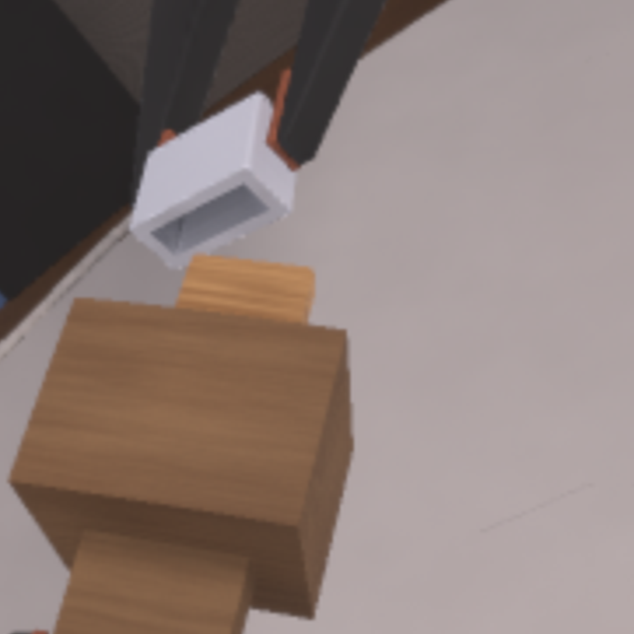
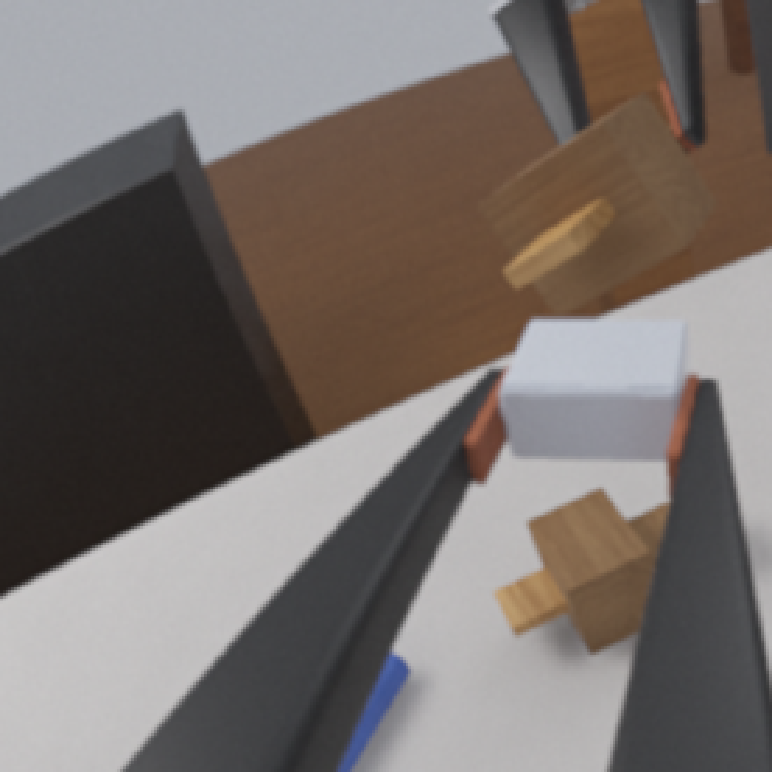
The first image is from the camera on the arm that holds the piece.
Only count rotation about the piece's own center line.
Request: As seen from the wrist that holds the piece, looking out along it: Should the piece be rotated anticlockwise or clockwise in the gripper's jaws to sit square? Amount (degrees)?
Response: 0 degrees
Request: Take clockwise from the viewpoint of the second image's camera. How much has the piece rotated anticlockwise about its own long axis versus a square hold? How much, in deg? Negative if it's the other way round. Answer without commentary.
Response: 0
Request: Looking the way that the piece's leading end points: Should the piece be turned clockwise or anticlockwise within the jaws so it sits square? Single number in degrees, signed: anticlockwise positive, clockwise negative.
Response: 0
